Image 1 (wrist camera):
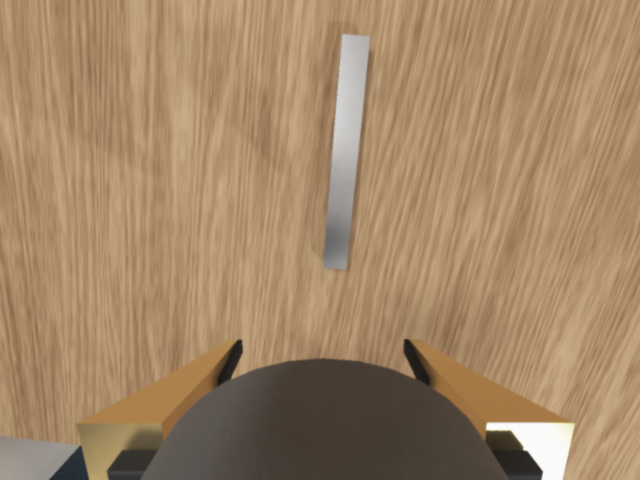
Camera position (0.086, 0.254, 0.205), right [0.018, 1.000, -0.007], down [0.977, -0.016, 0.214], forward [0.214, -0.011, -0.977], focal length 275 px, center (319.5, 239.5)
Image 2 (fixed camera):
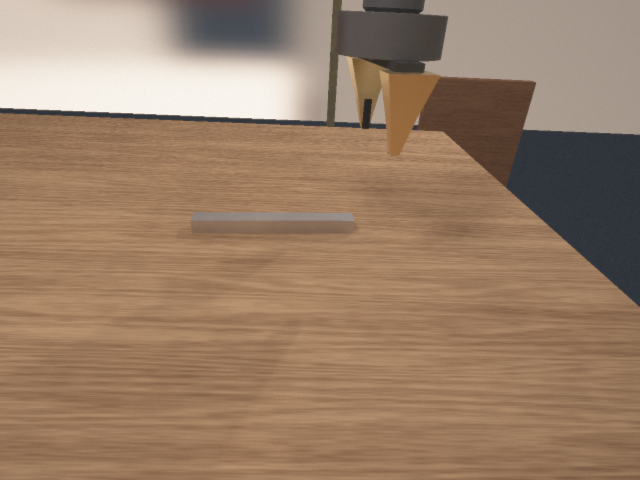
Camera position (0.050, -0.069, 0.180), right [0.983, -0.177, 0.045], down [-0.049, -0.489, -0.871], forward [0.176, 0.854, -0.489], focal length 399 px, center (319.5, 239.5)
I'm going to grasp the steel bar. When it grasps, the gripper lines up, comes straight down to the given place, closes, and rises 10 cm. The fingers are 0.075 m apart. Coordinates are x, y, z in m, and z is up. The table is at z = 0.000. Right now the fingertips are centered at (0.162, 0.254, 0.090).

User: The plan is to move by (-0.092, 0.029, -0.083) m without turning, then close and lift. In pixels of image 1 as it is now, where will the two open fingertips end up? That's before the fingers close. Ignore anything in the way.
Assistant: (307, 155) and (416, 154)

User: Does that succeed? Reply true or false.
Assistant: true
